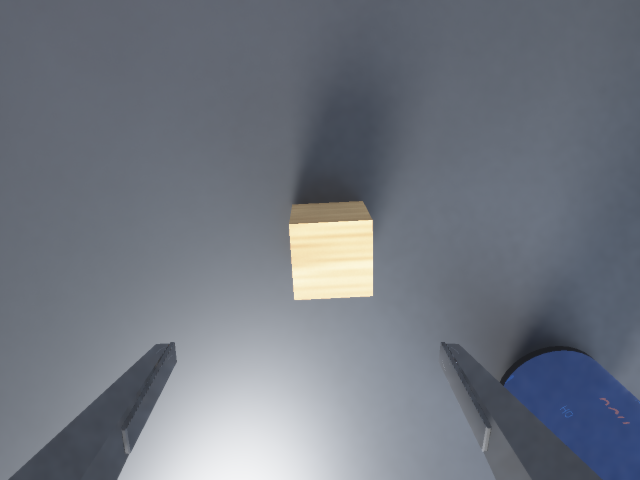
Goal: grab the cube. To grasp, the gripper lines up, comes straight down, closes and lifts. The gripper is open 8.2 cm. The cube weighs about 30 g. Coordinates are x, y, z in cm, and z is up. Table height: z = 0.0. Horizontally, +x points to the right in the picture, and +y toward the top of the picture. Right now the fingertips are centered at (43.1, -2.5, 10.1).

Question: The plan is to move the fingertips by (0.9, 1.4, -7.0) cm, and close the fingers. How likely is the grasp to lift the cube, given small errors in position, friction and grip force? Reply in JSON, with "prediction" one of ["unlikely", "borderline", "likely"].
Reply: {"prediction": "likely"}

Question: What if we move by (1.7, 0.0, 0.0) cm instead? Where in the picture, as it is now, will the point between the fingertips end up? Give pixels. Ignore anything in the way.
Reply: (362, 351)

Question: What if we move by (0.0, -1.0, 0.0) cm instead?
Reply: (308, 378)
